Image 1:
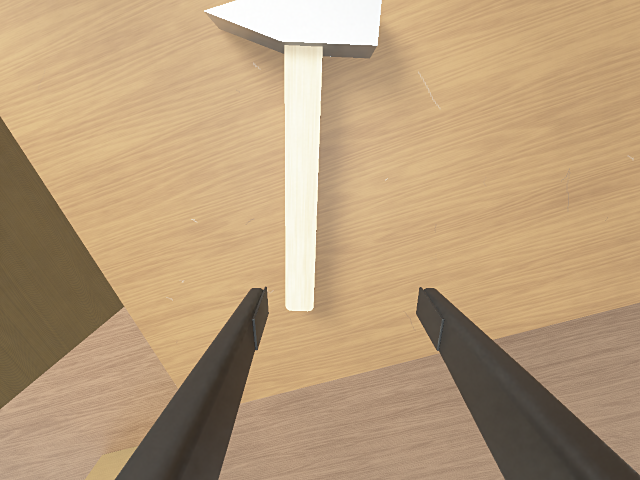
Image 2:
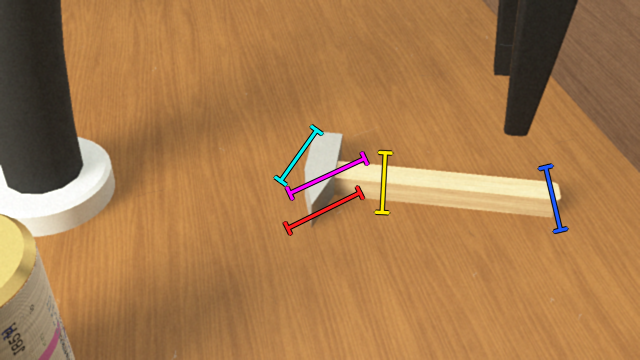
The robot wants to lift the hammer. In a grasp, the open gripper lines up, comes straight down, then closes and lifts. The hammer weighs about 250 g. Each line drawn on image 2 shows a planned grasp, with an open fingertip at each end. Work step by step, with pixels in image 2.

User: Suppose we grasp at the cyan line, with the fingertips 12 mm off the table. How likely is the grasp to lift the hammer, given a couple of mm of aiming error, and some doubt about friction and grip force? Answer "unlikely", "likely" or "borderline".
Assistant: Open fingertips: (280, 180) and (316, 130)
Way in: clear.
The fingers overlap it by 10 mm from their tips.
They meet a corner or a slope.
That's too steep for friction to hold.
Answer: unlikely
